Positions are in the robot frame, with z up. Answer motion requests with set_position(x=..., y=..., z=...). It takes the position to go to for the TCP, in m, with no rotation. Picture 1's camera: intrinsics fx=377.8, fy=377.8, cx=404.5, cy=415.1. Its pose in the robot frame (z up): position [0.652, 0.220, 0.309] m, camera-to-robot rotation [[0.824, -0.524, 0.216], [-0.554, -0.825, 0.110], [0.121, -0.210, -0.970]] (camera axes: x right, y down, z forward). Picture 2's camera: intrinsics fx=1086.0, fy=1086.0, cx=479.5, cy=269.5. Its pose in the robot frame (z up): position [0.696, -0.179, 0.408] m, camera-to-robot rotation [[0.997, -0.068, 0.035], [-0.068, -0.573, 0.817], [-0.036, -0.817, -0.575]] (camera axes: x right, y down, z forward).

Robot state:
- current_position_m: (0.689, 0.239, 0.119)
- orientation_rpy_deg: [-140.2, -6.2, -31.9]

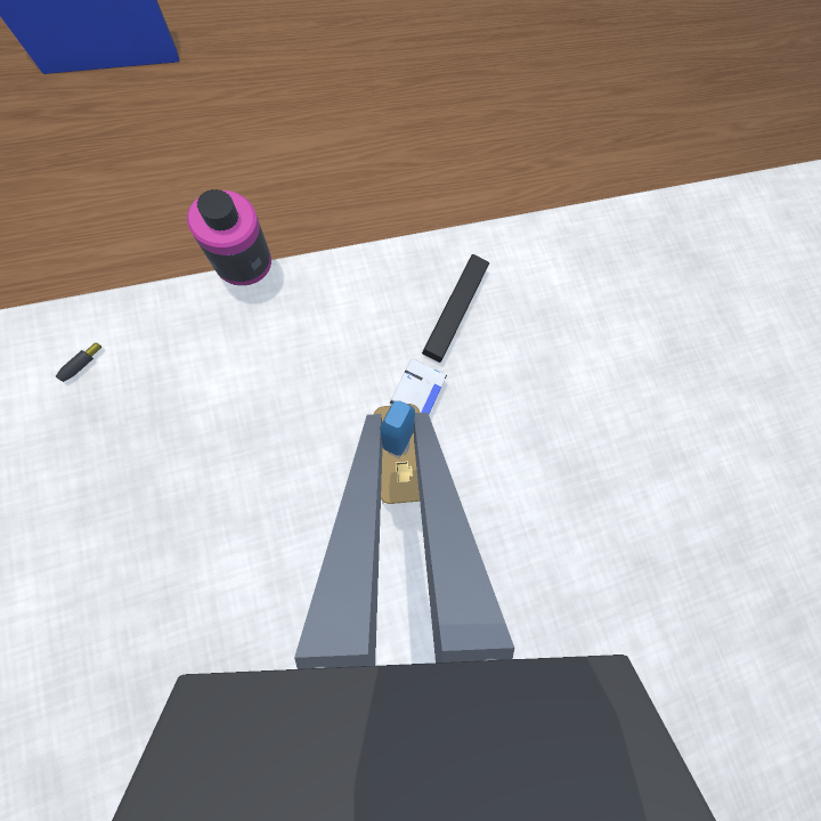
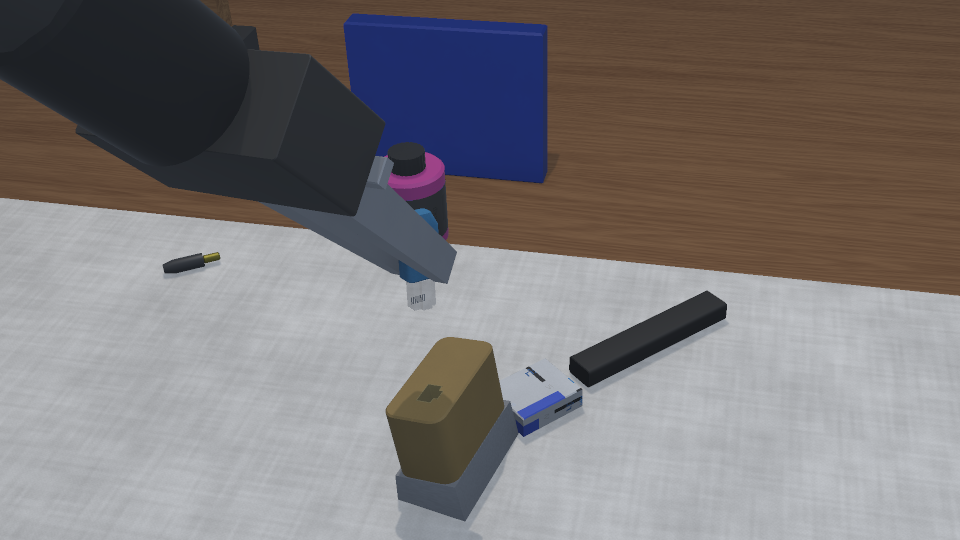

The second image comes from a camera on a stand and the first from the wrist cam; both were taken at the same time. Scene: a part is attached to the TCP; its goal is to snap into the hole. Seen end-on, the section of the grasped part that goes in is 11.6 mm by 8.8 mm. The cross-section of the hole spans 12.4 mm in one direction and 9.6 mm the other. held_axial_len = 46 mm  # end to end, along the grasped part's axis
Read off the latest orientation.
[-140.2, -6.2, -31.9]
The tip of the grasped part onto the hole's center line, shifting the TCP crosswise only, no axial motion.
set_position(x=0.684, y=0.230, z=0.119)
